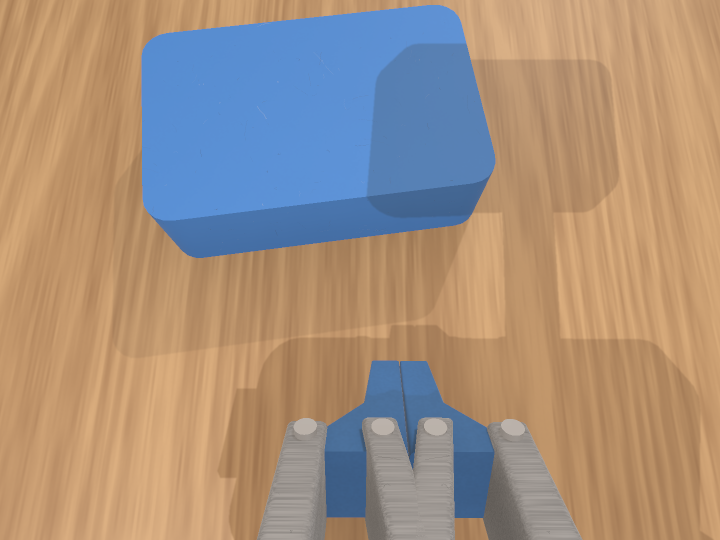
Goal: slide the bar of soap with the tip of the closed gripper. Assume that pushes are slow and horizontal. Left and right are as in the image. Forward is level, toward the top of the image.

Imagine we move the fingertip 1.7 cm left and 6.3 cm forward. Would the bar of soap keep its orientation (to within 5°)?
Yes.

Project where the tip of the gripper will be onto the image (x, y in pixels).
(333, 166)
